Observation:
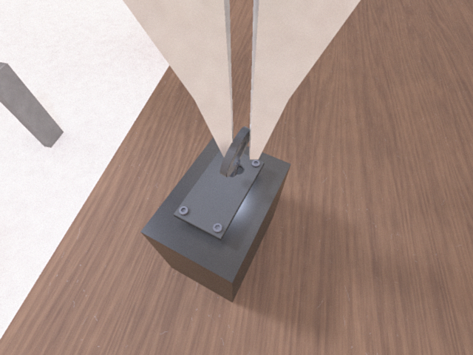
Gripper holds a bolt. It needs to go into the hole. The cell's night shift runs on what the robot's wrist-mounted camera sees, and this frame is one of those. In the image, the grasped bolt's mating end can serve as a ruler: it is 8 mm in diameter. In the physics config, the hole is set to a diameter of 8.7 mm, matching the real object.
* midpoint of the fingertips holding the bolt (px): (241, 152)
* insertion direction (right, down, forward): [-0.03, 0.54, 0.84]
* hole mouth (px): (238, 169)

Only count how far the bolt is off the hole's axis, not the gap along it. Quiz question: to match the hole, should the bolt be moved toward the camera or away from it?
Away from it

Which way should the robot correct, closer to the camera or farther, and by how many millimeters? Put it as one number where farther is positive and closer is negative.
+11.0 mm
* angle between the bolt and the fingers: 14 deg
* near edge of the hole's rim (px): (238, 173)
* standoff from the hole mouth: 11.5 mm
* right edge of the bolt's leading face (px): (237, 172)
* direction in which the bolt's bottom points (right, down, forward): [-0.13, 0.40, 0.91]
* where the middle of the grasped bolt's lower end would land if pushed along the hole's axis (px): (231, 180)

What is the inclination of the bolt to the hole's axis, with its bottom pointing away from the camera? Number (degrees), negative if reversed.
9

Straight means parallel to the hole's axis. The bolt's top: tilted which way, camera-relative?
Toward the camera.
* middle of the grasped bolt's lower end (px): (231, 172)
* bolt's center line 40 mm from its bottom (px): (238, 143)
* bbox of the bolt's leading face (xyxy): [226, 167, 236, 177]
